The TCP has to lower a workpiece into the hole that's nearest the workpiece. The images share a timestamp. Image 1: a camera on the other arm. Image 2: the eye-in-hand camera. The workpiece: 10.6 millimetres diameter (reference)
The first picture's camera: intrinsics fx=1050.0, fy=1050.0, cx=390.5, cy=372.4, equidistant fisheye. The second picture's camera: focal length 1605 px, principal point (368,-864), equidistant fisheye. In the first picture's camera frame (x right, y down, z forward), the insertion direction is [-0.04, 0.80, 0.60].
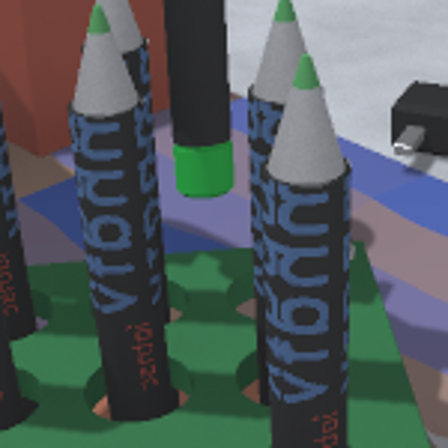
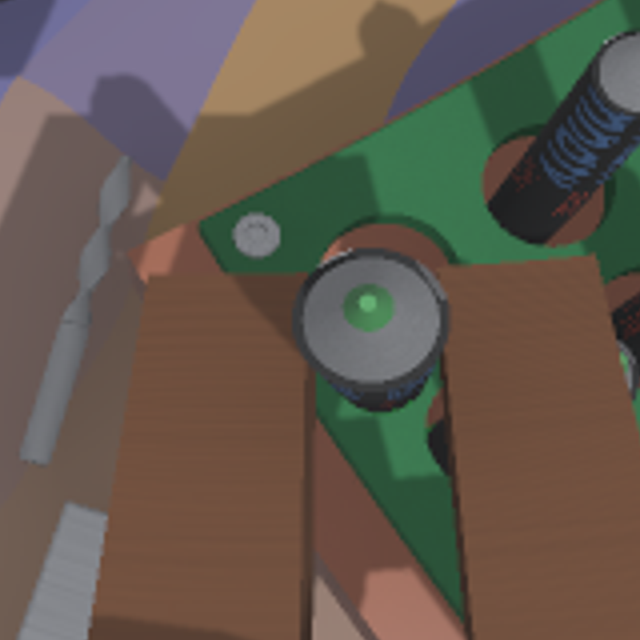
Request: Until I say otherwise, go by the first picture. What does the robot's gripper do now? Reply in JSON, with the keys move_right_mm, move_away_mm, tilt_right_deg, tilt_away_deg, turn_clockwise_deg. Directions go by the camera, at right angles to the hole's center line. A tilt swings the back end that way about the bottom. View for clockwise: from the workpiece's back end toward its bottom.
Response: {"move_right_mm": 11.9, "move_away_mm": -10.2, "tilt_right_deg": 1, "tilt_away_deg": -9, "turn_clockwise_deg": 0}
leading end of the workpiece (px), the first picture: (206,191)
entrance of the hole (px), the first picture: (276,292)
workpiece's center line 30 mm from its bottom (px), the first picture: (195,28)
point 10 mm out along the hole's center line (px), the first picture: (274,244)
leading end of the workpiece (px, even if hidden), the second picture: (381,371)
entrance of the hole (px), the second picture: (391,277)
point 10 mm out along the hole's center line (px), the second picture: (400,262)
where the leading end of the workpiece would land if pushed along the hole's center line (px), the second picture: (366,387)
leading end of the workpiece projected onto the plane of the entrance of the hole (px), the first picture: (210,266)

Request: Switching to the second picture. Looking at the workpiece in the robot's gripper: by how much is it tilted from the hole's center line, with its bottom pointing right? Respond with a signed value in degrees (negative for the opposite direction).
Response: 7

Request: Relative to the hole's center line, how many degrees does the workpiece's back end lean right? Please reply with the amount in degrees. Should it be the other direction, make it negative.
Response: -7
